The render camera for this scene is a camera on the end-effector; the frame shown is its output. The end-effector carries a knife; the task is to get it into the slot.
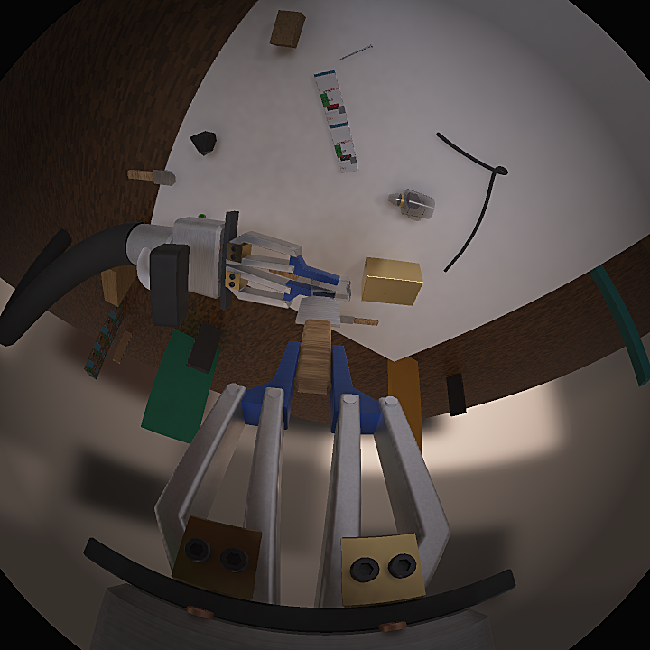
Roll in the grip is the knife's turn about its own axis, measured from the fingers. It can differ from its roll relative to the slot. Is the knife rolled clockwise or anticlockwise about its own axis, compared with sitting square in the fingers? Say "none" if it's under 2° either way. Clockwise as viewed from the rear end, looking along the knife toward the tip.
none
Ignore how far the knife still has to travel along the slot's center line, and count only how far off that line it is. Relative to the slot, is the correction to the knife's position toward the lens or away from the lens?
Away from the lens
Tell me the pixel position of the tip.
[320, 297]
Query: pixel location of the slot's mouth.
[330, 295]
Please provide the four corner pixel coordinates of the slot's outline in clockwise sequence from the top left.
[313, 291], [348, 295], [348, 299], [312, 295]
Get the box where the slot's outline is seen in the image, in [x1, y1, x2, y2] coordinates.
[312, 291, 348, 299]
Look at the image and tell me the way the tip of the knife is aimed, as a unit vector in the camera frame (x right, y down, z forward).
[0.02, -0.48, 0.88]
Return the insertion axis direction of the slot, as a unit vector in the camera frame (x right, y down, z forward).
[0.02, -0.49, 0.87]
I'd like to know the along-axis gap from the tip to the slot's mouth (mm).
14 mm
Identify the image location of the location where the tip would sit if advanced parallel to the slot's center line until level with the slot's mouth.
[321, 290]
